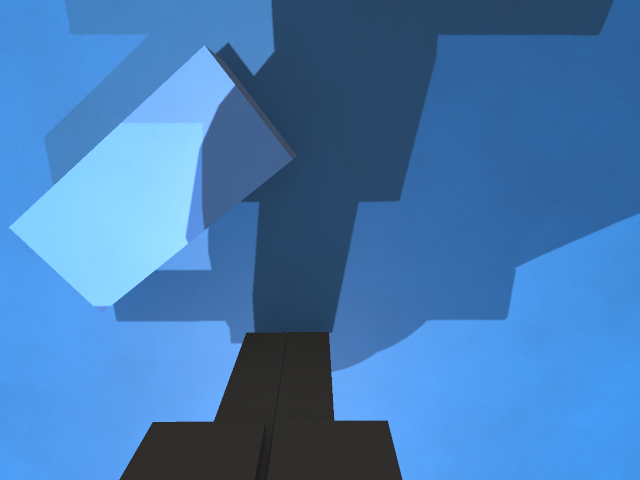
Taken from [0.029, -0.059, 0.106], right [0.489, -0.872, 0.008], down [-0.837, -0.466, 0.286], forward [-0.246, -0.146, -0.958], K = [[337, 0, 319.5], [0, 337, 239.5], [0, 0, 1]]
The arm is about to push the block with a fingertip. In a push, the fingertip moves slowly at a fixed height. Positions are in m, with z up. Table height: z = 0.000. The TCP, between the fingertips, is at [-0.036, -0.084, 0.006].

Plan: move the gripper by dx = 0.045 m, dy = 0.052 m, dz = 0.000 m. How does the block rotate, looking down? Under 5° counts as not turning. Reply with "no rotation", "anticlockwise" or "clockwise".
anticlockwise
